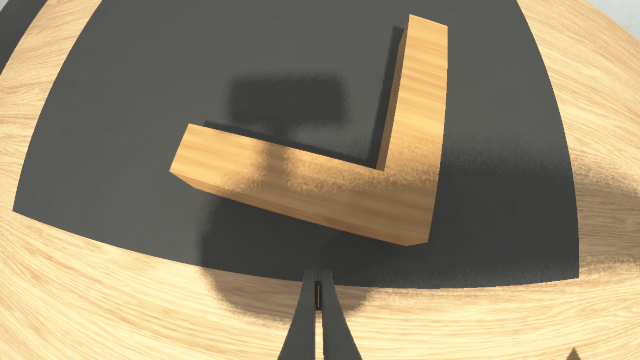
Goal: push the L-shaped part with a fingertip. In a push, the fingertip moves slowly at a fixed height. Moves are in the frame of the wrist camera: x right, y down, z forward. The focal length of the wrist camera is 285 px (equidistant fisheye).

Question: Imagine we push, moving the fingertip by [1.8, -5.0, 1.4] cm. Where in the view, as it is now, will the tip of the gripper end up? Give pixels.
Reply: [350, 185]

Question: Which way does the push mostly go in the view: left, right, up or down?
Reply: up

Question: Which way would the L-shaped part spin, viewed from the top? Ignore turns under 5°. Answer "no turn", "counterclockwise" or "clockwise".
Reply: no turn

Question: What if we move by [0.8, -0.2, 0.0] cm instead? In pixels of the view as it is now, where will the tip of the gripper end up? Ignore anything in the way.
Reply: [333, 278]

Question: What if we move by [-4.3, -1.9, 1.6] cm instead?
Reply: [243, 240]
